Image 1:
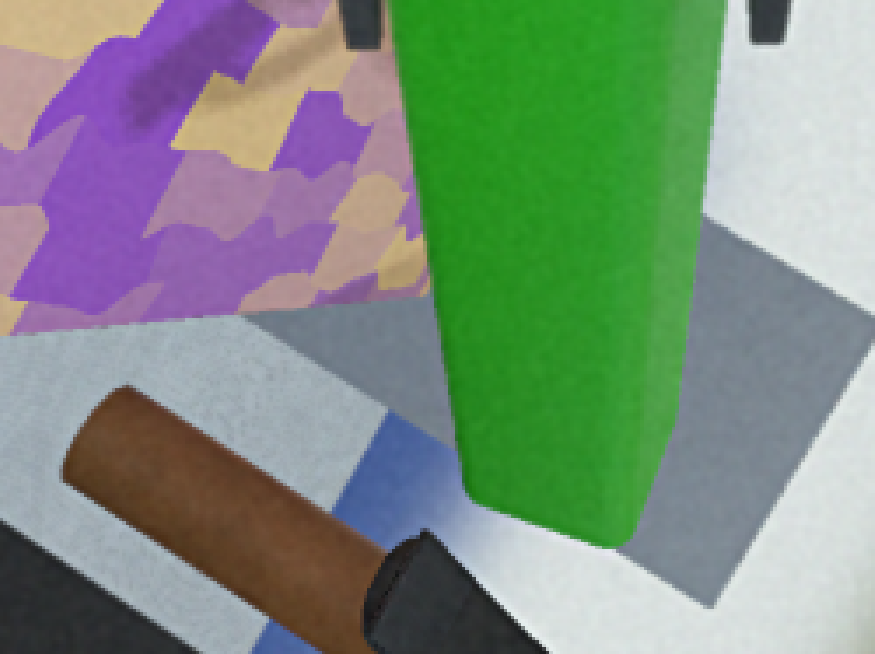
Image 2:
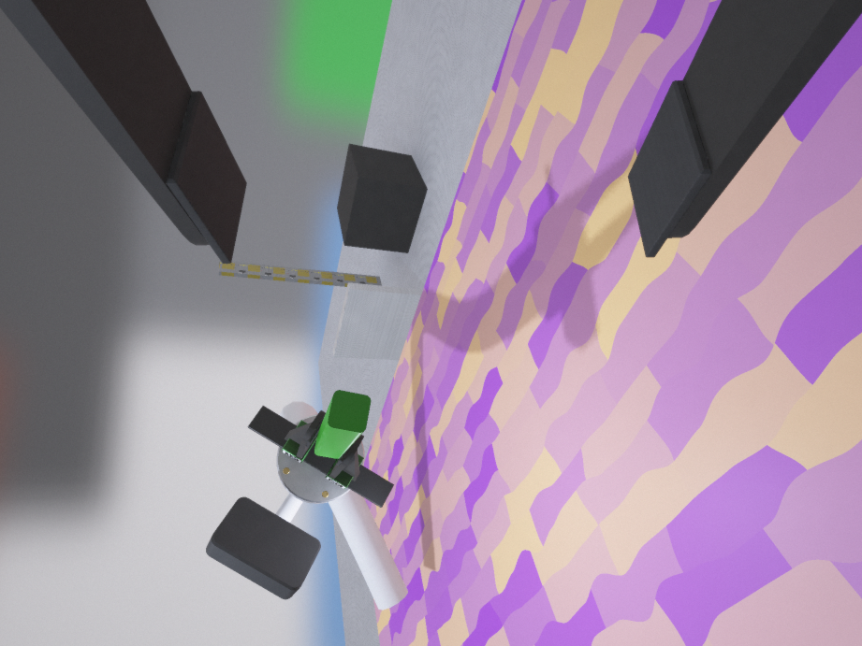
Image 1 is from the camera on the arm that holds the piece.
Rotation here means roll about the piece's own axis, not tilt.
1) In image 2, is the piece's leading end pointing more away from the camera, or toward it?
toward
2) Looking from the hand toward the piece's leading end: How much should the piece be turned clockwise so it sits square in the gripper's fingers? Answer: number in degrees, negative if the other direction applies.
-21
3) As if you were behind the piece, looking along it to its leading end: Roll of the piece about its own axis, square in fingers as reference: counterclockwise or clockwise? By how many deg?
21° clockwise
